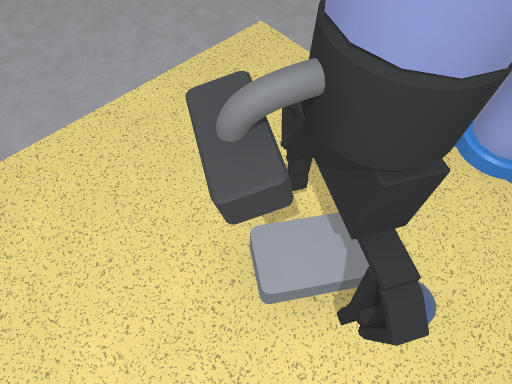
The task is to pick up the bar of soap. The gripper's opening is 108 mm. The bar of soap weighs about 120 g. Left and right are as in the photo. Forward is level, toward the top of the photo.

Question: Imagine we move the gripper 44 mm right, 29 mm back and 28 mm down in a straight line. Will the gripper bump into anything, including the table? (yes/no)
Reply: yes
